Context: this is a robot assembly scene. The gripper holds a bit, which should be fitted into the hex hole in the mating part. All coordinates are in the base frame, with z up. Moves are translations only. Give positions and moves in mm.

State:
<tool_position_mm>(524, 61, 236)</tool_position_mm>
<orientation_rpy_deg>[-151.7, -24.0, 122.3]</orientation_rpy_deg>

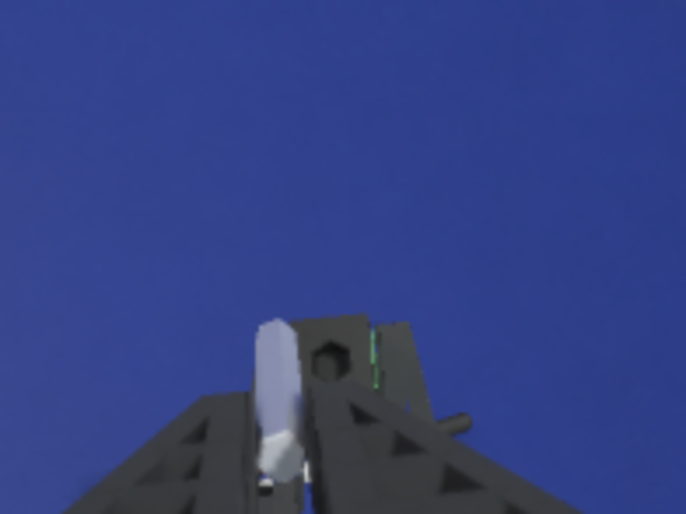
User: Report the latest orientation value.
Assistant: [-151.7, -24.0, 122.3]
